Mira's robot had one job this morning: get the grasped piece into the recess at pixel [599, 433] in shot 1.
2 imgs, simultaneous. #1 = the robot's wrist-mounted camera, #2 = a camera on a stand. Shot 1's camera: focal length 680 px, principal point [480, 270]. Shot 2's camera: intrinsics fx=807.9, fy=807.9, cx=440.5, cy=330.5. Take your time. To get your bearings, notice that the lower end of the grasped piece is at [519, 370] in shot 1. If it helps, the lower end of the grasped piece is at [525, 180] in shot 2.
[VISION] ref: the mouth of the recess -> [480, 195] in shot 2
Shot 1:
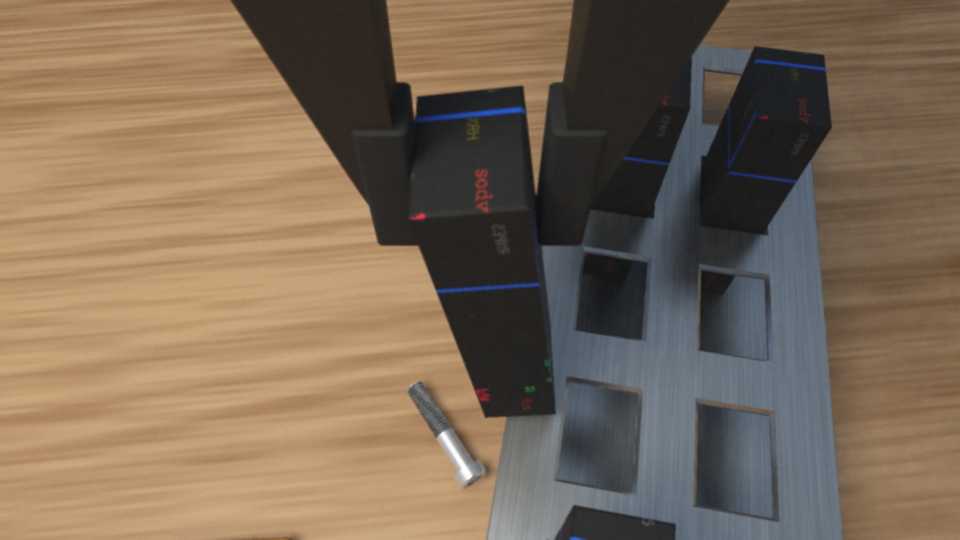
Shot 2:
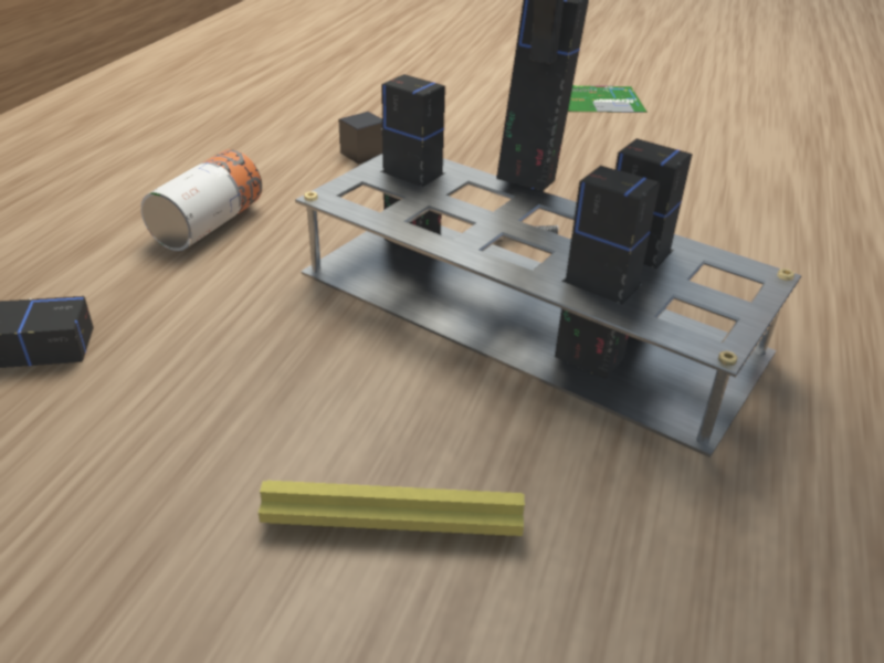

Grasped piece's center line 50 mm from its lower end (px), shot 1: [496, 269]
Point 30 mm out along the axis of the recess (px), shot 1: [621, 391]
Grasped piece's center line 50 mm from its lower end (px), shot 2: [542, 78]
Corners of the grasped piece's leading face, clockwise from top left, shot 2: [497, 179], [508, 171], [553, 182], [543, 191]
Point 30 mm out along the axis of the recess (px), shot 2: [483, 137]
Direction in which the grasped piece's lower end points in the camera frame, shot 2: [-0.11, 0.86, 0.50]
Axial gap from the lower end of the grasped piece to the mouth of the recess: 2.8 mm
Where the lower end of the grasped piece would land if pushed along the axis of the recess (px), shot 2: [525, 186]
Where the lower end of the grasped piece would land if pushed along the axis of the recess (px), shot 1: [518, 374]

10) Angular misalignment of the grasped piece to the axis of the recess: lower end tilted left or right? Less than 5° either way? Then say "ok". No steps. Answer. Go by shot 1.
Right

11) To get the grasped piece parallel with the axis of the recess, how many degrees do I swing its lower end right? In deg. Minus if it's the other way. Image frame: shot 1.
-8.1

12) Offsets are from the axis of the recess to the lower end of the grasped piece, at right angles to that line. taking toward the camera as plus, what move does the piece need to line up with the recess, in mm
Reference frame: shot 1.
+8.5 mm

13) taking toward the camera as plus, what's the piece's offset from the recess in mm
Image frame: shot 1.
-8.5 mm

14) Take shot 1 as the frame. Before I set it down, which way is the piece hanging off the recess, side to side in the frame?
Left

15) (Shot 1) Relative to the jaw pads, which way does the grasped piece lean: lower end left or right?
Right

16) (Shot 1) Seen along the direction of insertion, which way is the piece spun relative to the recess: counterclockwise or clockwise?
It's spun counterclockwise.
